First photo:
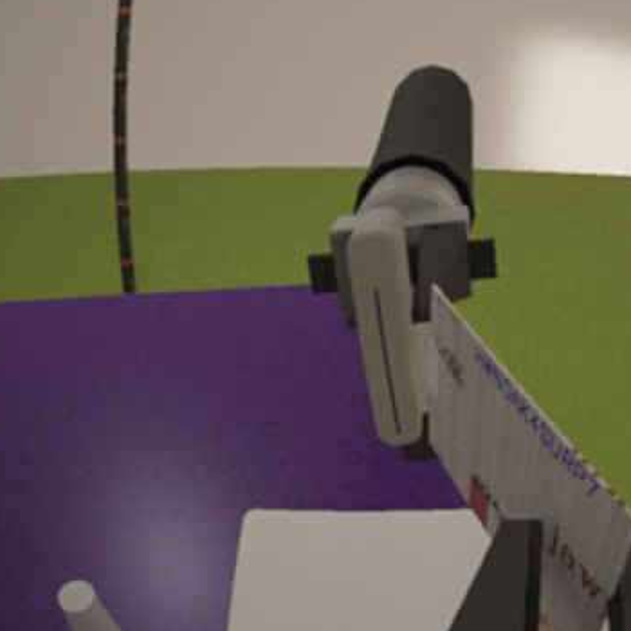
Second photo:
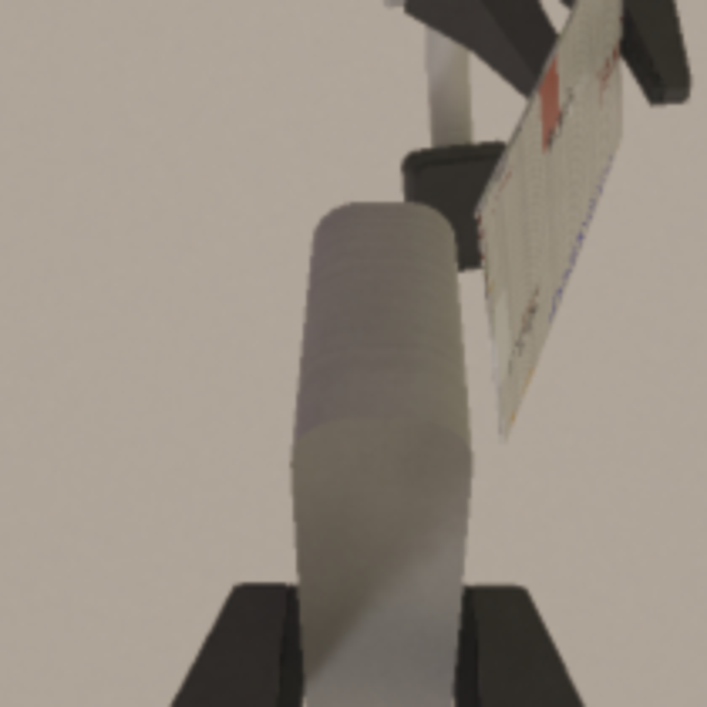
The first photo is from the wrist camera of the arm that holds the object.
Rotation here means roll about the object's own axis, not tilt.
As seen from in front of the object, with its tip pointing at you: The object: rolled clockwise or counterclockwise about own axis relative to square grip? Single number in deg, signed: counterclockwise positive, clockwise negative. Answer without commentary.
+10
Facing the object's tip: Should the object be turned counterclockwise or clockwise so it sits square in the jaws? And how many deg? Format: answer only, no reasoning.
clockwise, 10°
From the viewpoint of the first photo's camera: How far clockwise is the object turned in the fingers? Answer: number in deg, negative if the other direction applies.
+10
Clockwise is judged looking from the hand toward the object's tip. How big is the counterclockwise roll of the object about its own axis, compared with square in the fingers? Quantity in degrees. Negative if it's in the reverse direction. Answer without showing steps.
-10
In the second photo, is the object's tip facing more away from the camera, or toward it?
toward
